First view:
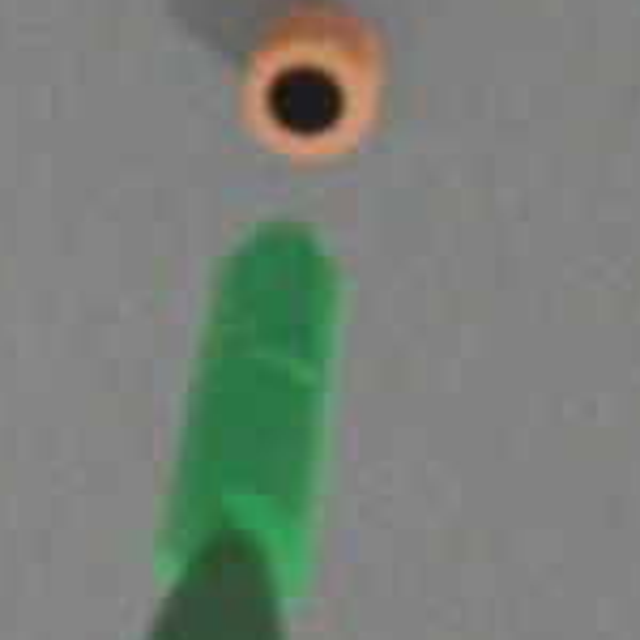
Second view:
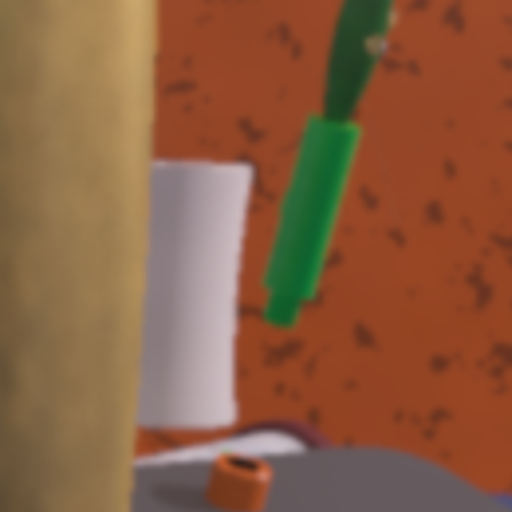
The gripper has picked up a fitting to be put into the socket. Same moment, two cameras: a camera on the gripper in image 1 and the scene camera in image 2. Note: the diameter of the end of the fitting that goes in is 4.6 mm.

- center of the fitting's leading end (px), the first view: (284, 249)
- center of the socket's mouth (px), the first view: (305, 101)
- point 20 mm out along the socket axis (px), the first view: (261, 256)
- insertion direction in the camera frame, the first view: [0.07, -0.36, 0.93]
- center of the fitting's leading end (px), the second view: (278, 323)
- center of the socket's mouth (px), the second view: (243, 463)
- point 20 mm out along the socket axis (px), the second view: (277, 328)
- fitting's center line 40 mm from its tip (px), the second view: (359, 33)
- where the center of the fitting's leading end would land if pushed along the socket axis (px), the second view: (243, 460)
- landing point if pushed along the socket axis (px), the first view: (326, 92)
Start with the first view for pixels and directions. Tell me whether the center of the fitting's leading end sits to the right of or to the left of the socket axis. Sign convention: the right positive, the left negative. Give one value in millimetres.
1.1
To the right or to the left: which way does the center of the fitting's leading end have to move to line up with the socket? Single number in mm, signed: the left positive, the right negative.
1.1
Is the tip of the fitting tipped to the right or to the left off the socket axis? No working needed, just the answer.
left
